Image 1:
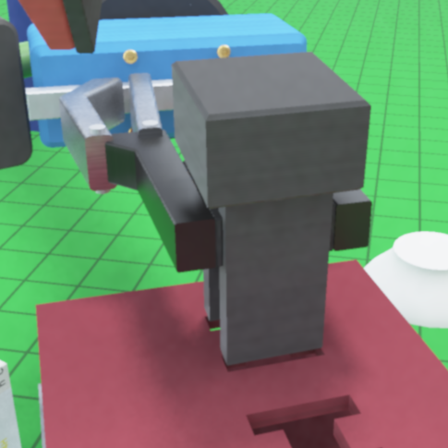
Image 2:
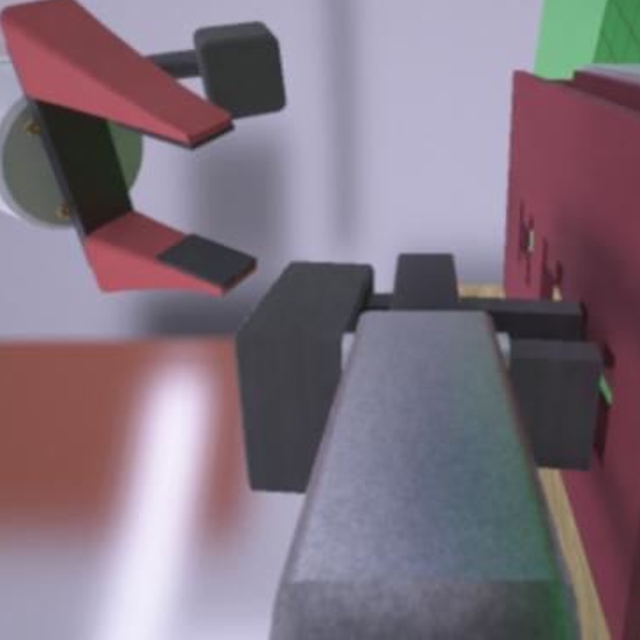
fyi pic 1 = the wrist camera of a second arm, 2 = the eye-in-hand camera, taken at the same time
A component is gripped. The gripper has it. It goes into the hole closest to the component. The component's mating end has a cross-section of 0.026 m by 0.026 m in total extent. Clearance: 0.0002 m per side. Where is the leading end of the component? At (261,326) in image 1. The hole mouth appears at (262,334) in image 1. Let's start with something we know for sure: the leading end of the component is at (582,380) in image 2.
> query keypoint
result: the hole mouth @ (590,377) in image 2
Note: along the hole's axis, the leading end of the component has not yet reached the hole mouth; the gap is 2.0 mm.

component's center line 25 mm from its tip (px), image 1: (262,249)
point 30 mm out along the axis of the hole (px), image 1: (264,237)
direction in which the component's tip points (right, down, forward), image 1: [-0.03, 0.86, 0.51]
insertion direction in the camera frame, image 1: [-0.03, 0.89, 0.45]
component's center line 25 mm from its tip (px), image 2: (468,374)
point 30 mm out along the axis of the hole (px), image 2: (455,377)
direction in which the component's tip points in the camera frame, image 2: [1.00, 0.03, -0.05]
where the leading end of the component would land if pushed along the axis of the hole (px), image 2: (591,380)
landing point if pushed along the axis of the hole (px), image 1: (261,332)
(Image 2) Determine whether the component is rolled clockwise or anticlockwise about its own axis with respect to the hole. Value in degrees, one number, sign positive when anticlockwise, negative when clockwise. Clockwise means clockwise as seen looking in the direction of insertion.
0
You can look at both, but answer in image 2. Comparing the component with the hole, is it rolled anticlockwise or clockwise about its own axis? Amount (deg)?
0°
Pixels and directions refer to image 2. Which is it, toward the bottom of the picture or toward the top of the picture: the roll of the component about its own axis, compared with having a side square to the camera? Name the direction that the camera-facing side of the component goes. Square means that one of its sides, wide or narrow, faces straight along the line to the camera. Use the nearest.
down
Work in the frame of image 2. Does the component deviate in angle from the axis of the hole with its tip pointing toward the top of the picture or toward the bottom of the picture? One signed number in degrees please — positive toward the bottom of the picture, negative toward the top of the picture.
3
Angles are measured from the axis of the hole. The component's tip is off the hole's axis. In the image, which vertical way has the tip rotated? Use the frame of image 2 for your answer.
Down
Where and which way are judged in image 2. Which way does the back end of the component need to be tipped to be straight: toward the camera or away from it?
The back end needs to be tipped toward the camera.
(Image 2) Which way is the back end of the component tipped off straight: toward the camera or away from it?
The back end is tipped away from the camera.
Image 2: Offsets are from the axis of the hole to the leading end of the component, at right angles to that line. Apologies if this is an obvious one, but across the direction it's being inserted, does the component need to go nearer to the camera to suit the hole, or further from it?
further
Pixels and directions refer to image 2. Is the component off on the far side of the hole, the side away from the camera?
No
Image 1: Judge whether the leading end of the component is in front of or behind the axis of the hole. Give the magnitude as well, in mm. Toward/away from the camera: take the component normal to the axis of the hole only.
1.0 mm behind
